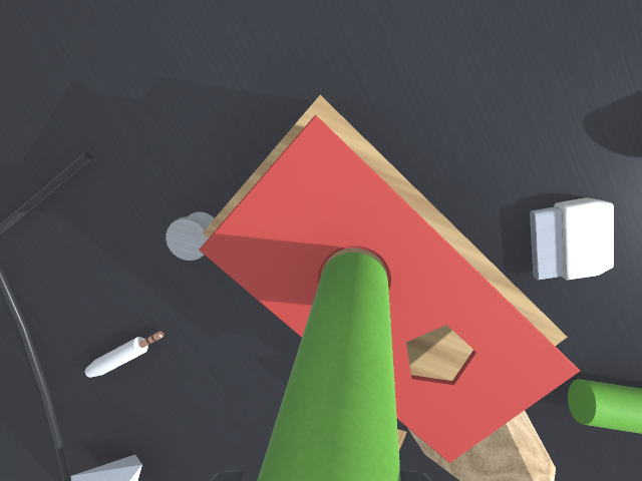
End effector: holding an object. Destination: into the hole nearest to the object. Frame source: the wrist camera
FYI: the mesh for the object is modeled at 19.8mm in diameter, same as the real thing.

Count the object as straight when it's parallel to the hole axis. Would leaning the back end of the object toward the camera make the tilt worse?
No

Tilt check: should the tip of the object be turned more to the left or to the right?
left
